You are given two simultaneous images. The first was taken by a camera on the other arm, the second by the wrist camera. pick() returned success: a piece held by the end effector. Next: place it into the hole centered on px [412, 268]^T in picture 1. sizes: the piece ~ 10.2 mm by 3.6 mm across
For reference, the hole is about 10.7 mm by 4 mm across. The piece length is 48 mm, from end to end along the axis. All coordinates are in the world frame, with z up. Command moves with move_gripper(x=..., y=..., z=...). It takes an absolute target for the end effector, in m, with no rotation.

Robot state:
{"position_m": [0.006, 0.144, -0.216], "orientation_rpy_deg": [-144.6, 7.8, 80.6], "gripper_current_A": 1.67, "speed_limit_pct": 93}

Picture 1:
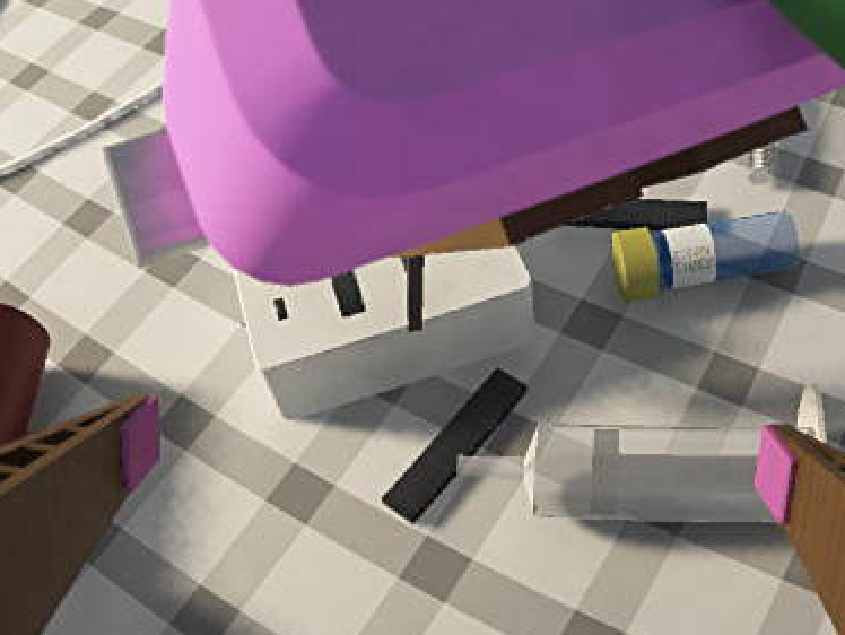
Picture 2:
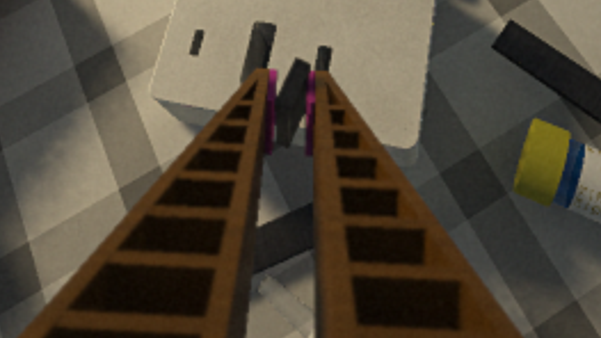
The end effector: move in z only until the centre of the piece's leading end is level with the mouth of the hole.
move_gripper(x=0.006, y=0.144, z=-0.221)
